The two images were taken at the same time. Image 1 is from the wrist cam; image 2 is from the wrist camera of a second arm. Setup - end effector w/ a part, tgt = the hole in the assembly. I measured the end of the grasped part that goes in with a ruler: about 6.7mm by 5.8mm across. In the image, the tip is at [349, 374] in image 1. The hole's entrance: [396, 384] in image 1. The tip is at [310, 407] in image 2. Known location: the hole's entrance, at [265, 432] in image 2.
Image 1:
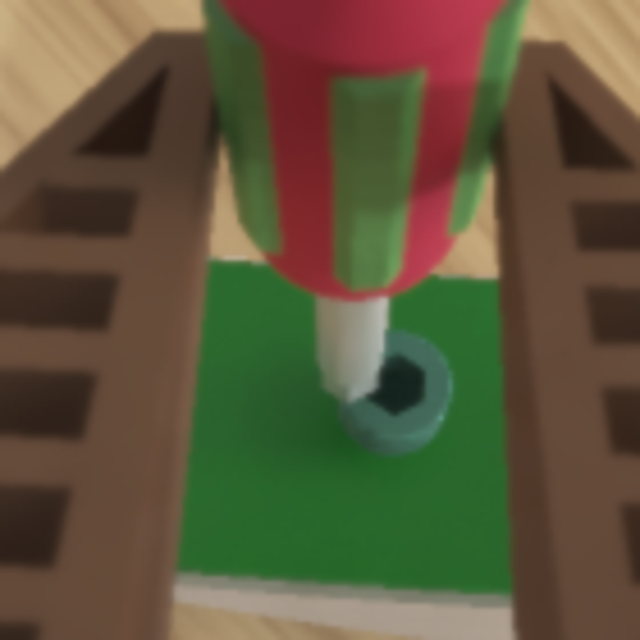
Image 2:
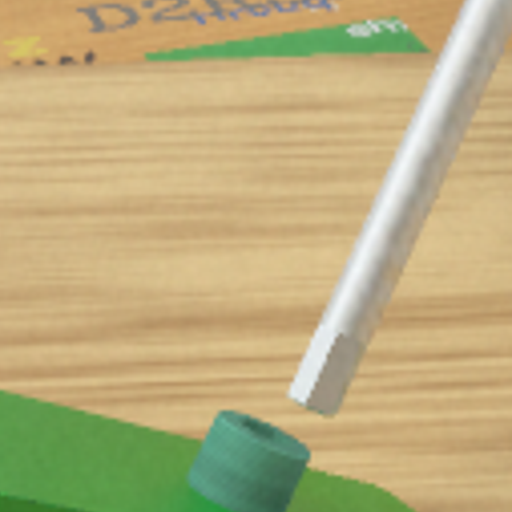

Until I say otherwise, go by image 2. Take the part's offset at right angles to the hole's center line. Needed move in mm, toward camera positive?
3.8 mm

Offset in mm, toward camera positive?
-3.8 mm

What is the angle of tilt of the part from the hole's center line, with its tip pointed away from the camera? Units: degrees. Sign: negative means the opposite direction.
-3

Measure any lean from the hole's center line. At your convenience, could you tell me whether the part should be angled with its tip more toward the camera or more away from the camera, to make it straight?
Away

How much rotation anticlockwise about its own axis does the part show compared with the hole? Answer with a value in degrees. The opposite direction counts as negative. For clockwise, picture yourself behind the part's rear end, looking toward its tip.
2

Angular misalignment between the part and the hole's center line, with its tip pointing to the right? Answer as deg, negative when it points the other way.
1

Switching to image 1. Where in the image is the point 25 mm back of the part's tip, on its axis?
[350, 325]

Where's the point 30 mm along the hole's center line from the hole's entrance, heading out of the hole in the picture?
[414, 312]

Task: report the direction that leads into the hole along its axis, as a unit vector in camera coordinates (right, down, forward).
[-0.03, 0.44, 0.90]

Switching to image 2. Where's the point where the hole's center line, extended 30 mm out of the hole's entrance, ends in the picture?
[371, 205]

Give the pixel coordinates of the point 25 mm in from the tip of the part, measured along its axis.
[396, 219]

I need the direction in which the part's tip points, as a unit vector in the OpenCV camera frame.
[-0.42, 0.90, 0.08]

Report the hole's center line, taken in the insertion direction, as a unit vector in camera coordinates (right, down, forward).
[-0.44, 0.89, 0.14]

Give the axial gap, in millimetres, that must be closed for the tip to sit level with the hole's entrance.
4.3 mm

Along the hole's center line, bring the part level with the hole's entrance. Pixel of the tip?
[295, 439]

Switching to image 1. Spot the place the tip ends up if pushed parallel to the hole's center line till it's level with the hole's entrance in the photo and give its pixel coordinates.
[347, 383]

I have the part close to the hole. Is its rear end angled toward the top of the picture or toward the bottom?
Bottom

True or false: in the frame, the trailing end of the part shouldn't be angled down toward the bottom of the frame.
True

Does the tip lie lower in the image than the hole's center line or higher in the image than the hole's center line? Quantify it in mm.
0.1 mm higher

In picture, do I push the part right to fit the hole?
Yes

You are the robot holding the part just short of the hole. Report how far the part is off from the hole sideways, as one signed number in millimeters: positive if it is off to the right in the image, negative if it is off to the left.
-5.3 mm
